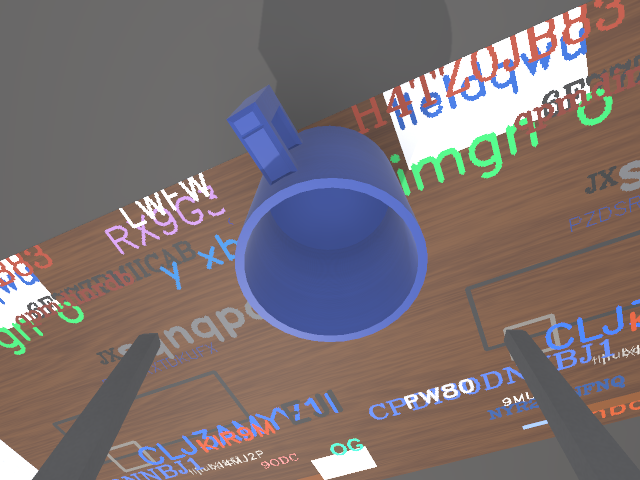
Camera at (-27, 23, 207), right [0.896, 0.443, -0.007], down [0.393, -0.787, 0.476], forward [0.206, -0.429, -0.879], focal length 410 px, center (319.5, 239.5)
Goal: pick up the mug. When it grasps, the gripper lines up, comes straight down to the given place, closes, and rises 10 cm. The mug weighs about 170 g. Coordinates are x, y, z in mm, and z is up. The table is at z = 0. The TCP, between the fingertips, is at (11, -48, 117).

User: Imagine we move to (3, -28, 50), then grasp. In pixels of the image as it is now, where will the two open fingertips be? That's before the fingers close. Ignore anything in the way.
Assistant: (211, 184) and (455, 180)

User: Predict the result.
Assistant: It's held firmly, and lifts cleanly.

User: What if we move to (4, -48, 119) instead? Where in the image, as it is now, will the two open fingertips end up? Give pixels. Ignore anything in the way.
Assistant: (131, 334) and (486, 331)

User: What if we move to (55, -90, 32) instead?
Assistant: (273, 310) and (459, 308)

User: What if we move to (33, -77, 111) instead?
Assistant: (203, 406) and (494, 404)
